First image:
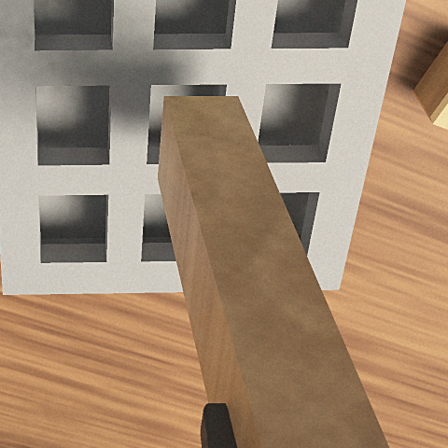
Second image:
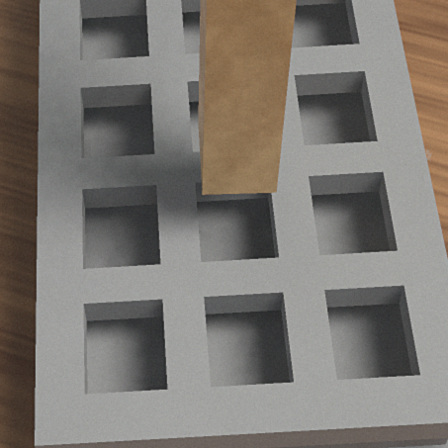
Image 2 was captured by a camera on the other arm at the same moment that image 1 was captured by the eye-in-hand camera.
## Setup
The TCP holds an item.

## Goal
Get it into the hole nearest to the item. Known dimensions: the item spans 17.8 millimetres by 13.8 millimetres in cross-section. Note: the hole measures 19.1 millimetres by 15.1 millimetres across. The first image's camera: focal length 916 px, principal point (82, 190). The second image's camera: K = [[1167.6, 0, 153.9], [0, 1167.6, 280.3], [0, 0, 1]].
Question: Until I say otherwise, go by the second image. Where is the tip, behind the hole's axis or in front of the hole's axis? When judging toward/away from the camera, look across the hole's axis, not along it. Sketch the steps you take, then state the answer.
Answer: The second image: tip at (236, 160), hole at (236, 219)
The first image: tip at (196, 135), hole at (185, 125)
Let g be the gap along the axis, d the offset away from the second image's camera, and s the offset to the right in the second image
s ≈ -0.4 mm
In the second image it looks 11.1 mm out along the axis: 0.57 g + 0.82 d = 11.1
In the first image it looks 2.3 mm out along the axis: 0.55 g - 0.78 d + 0.3 s = 2.3
Solving: g = 11.9 mm, d = 5.3 mm
So: behind
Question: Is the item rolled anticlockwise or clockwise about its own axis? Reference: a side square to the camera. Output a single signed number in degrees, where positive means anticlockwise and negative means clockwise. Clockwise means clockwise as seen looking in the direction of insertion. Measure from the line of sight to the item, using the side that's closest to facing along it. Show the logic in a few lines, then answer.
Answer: Across its tip, its midline runs from (205, 161) to (267, 160)
Square to the camera, that would run from (205, 159) to (267, 162)
So it's rolled about 6° anticlockwise
So: 6
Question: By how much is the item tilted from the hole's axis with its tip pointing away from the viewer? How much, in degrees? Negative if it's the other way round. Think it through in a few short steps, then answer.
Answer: If it were straight, the item would be seen about 38° from end-on
It's seen about 41° from end-on
Its rear end leans 41 - 38 = 3° away from the viewer, so its tip points toward the viewer
So: -3
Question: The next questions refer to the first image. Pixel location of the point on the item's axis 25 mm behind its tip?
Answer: (219, 208)
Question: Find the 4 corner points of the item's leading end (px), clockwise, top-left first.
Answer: (168, 98), (231, 98), (222, 171), (162, 171)
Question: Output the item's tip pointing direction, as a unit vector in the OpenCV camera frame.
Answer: [-0.05, -0.54, 0.84]
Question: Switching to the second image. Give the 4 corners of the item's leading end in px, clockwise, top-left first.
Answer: (203, 131), (264, 129), (270, 191), (207, 193)
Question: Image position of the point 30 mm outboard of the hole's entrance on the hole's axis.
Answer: (239, 121)
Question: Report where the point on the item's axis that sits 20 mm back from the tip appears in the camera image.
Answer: (240, 85)
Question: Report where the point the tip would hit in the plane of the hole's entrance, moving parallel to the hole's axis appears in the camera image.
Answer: (235, 197)
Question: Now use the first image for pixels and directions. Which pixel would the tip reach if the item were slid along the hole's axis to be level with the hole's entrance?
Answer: (188, 103)
